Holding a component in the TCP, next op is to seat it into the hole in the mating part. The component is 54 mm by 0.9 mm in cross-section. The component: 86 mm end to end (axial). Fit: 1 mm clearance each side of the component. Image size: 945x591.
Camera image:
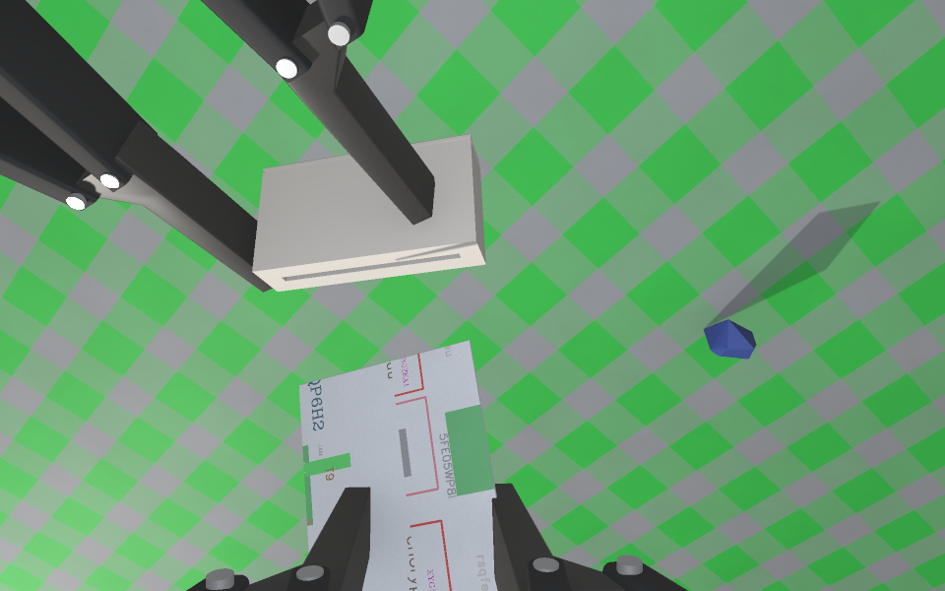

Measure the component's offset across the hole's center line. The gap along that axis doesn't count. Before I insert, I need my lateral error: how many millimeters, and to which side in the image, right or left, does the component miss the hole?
3.9 mm, right

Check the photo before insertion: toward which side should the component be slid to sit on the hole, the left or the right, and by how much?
The left, 3.9 mm

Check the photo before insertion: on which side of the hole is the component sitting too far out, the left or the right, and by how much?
The right, 3.9 mm

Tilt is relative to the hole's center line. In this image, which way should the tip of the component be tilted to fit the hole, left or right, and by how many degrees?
Right, 6.9 degrees
